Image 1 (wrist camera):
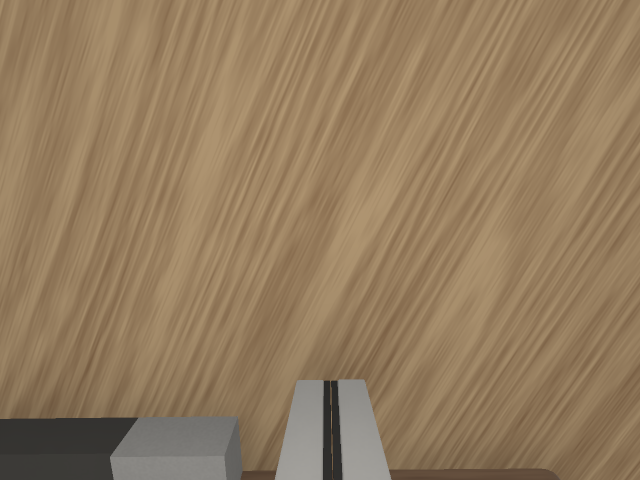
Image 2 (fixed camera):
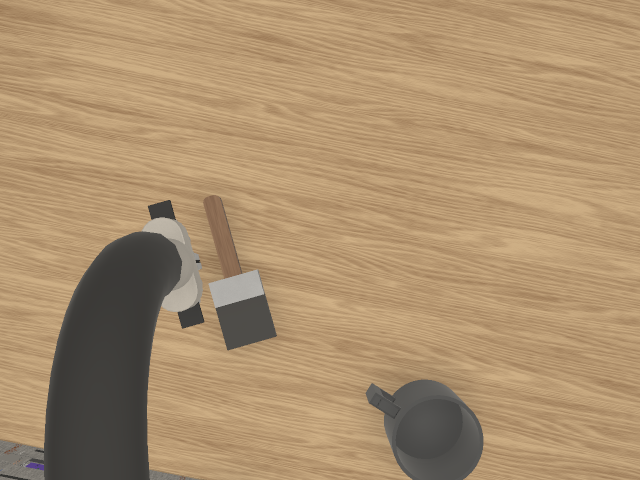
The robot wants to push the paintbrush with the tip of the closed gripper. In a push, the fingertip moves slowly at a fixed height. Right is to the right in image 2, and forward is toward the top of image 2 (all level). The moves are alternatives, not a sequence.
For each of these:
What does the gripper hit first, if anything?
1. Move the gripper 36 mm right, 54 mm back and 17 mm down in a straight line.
The paintbrush
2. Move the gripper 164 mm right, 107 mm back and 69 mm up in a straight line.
Nothing
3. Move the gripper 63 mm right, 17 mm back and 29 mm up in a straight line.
Nothing
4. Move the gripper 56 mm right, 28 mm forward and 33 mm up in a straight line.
Nothing
